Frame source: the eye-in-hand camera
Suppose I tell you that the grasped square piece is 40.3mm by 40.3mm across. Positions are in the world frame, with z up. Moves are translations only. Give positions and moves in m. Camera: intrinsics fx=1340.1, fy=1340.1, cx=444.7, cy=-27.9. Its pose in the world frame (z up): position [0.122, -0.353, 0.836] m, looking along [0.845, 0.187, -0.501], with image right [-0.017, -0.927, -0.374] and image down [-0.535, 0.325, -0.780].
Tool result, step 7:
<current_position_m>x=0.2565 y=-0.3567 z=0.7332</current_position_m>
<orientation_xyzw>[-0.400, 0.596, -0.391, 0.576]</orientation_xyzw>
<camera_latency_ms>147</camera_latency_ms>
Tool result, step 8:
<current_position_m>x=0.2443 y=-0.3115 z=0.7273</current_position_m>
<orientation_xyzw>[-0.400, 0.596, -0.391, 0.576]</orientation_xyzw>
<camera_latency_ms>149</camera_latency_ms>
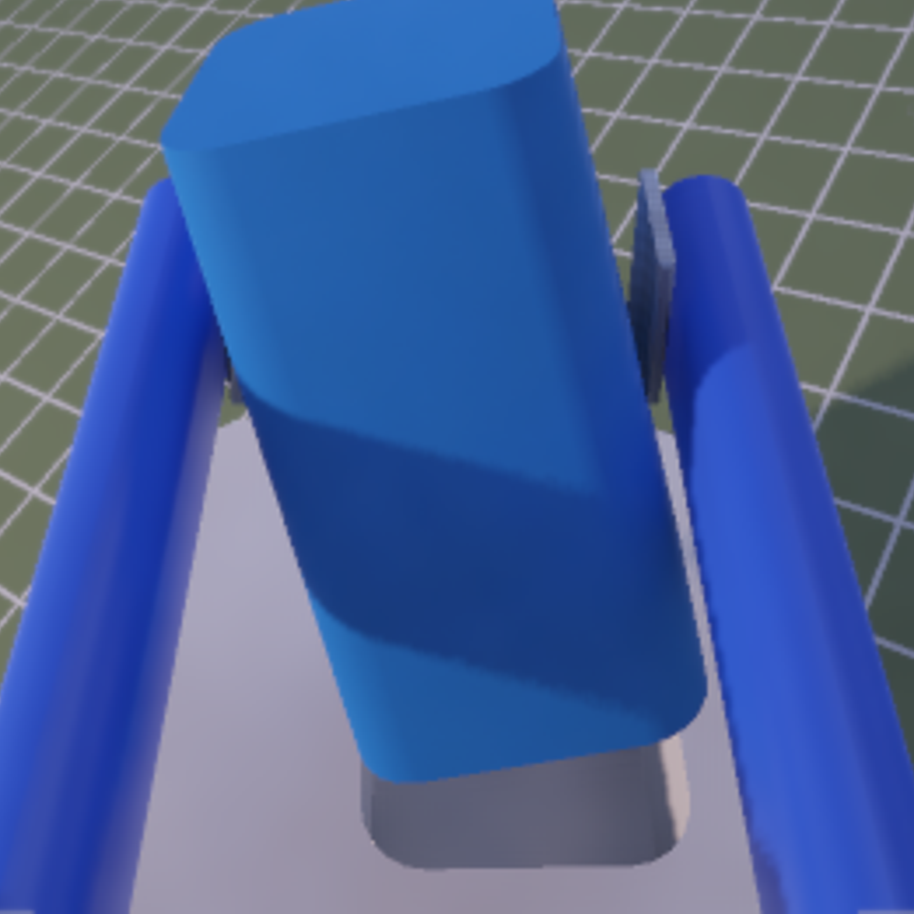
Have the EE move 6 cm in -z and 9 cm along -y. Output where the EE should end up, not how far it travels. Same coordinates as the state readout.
x=0.2443 y=-0.4015 z=0.6673
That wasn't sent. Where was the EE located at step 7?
x=0.2565 y=-0.3567 z=0.7332
